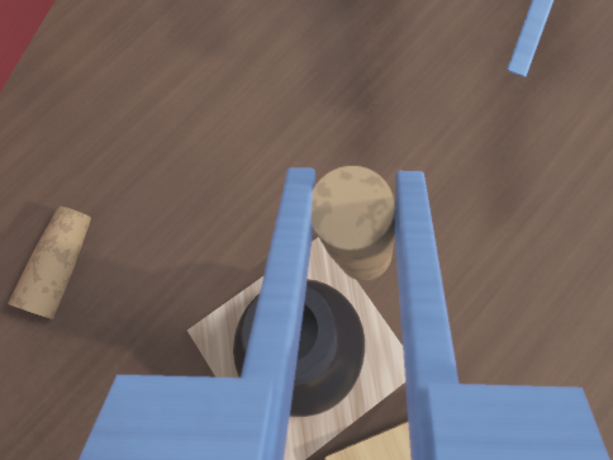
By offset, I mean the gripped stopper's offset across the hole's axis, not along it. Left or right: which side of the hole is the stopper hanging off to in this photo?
right
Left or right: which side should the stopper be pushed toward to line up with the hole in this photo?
left
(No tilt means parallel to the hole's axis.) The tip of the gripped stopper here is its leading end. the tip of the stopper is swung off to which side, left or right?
right
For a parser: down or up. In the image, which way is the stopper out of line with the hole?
up
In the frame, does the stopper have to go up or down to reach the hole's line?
It has to go down in the frame.
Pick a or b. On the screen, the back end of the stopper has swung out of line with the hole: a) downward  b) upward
b
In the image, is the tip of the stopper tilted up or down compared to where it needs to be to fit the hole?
down
